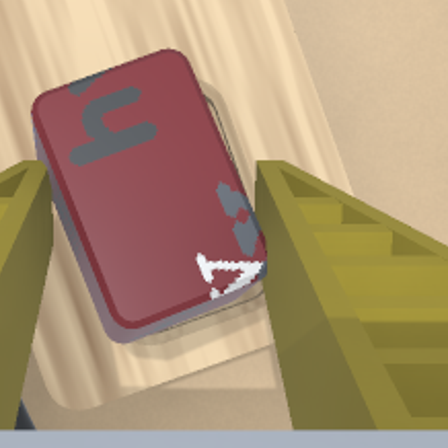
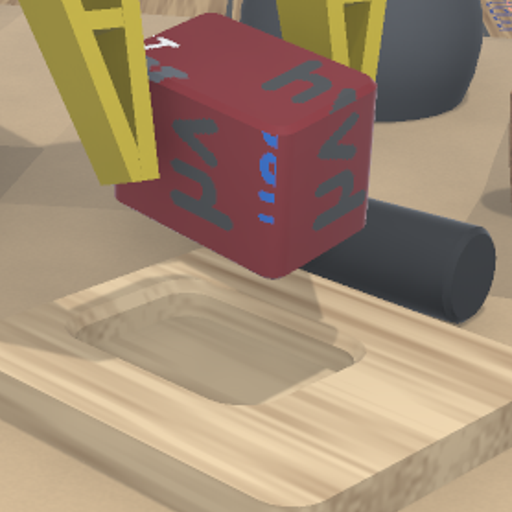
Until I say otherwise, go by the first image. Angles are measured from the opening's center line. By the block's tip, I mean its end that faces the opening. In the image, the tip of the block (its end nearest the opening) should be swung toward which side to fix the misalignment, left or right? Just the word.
right
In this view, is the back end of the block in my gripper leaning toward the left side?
No
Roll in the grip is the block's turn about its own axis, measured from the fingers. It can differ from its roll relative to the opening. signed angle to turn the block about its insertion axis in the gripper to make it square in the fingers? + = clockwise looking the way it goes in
+22°
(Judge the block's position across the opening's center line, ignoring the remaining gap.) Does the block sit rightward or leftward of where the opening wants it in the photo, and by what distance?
Leftward, 4.9 mm
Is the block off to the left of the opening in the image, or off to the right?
It's off to the left.
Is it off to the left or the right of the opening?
left
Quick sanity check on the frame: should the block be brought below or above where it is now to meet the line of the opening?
Above
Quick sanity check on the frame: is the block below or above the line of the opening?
Below
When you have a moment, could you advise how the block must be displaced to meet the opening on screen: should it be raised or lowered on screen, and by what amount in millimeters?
Raised, 1.9 mm
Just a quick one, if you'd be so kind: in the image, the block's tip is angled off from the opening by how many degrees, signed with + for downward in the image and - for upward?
+11°
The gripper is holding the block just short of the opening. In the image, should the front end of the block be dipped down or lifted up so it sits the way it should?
up
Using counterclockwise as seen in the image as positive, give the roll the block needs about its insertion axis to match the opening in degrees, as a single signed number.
-2
